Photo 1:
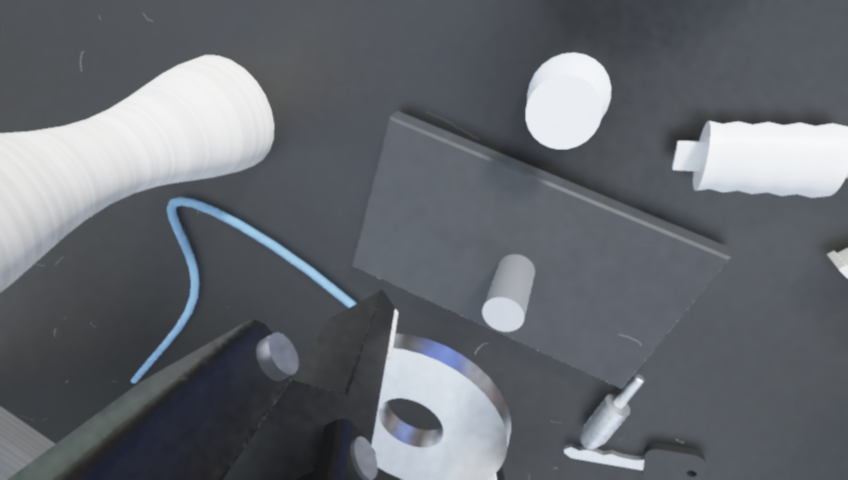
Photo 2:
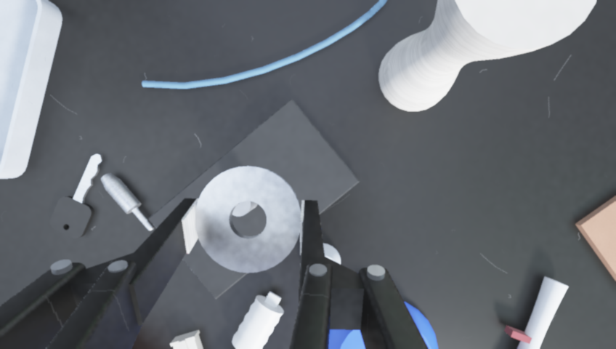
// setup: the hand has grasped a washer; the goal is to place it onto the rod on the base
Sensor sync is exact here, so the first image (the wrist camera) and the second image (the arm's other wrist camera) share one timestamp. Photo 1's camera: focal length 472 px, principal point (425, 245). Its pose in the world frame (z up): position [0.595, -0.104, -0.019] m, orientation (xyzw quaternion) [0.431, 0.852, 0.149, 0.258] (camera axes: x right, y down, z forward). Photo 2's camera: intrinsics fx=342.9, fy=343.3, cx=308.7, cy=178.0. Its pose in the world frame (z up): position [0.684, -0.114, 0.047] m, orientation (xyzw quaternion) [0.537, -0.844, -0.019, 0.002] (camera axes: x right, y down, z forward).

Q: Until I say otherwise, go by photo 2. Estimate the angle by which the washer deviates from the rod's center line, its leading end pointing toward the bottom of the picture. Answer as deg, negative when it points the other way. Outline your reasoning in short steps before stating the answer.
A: Leading end at (250, 218)
10 mm back along its center line: (244, 222)
If it were straight, that would be at (244, 222)
The difference has a component of 0.0 px toward the top of the picture
At about 2.75 px/mm, that's 0.0 / 2.75 = 0.0 mm
Its rear end leans asin(0.0 / 10) = 0° that way
Answer: 0
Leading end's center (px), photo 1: (417, 406)
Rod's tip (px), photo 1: (503, 314)
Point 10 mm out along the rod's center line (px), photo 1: (497, 334)
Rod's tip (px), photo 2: (238, 204)
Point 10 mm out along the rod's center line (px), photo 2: (234, 206)
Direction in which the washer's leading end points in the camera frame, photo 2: [0.02, -0.03, 1.00]
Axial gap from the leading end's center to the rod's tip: 55.0 mm
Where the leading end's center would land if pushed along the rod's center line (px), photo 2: (269, 203)
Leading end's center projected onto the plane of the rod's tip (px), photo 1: (475, 273)
